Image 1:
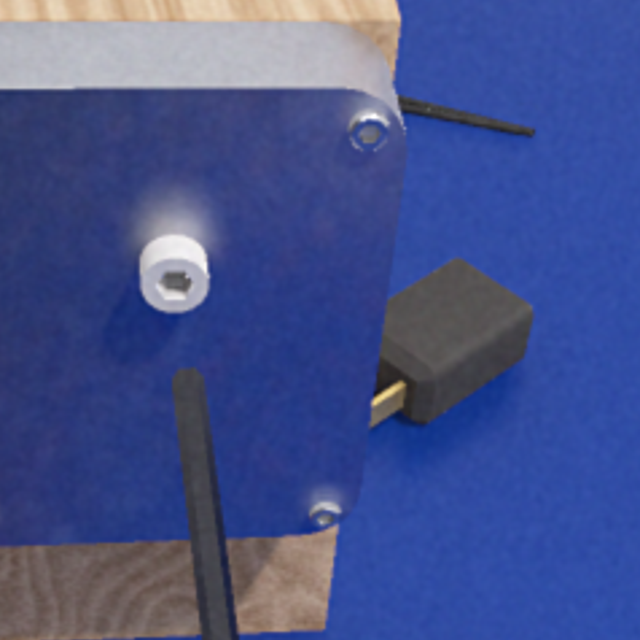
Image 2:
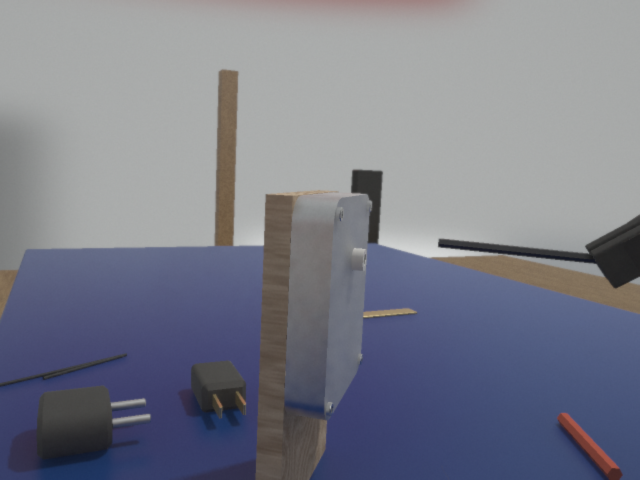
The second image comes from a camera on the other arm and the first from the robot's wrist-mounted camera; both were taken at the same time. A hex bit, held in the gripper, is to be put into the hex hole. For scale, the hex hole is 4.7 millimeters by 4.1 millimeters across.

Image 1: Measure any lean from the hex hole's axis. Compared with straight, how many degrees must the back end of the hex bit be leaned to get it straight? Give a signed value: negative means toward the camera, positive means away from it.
-2°
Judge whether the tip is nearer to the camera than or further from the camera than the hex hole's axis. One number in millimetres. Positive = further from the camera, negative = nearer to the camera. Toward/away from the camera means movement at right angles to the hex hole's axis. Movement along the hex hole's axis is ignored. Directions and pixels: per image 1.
-9.4
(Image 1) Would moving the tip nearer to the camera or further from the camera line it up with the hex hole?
further
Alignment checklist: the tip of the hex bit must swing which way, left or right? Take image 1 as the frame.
right
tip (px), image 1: (187, 377)
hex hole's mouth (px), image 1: (175, 285)
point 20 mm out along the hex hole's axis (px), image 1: (183, 388)
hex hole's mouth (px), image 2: (364, 260)
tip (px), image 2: (438, 242)
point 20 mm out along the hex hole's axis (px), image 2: (414, 264)
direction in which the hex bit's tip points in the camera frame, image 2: [-0.97, -0.10, 0.23]
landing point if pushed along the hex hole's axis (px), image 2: (366, 237)
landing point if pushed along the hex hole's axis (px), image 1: (174, 226)
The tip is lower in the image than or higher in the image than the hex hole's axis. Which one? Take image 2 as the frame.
higher
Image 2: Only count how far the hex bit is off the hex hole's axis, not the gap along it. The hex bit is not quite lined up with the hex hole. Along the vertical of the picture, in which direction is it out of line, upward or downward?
Upward
